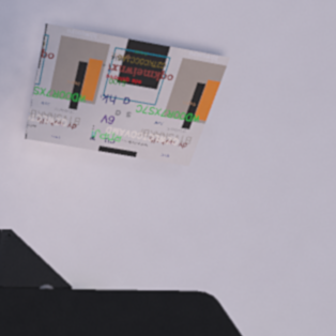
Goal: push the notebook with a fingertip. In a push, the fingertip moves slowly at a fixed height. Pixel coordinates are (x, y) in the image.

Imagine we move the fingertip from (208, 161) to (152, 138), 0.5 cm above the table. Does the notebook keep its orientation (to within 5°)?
No.
